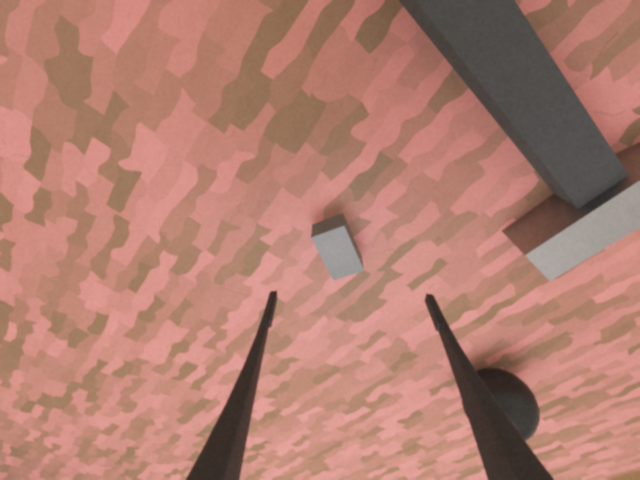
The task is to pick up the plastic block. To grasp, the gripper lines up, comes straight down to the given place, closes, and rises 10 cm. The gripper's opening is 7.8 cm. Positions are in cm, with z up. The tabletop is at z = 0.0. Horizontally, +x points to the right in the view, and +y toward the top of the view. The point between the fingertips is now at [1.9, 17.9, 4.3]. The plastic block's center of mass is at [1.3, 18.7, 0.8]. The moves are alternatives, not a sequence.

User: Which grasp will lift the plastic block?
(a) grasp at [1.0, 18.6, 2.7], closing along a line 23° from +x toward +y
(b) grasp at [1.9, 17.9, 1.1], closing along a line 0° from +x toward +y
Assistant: (b)

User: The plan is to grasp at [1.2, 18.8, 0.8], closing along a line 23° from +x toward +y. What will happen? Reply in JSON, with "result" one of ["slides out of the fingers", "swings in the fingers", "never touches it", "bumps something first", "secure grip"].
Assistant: {"result": "secure grip"}

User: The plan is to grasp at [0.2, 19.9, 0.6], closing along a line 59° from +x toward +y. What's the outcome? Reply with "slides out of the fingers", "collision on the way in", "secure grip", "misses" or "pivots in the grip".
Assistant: slides out of the fingers

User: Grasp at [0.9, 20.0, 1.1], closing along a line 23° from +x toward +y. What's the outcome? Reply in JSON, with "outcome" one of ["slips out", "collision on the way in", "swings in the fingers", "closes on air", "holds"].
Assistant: {"outcome": "holds"}

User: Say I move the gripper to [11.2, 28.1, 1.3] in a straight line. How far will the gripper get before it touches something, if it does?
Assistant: About 10.9 cm

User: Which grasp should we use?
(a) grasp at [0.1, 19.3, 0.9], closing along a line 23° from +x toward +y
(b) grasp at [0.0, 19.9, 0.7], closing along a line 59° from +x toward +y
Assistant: (a)

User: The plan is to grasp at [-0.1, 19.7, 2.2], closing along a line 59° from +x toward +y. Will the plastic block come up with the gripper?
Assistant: No.

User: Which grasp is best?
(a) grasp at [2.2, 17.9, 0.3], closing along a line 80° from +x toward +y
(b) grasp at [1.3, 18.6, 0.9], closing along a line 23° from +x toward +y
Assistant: (b)

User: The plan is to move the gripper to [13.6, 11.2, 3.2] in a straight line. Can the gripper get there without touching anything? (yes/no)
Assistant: yes

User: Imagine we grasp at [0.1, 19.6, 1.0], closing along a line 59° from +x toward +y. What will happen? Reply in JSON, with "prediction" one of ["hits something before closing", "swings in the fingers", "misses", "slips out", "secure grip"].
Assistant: {"prediction": "slips out"}
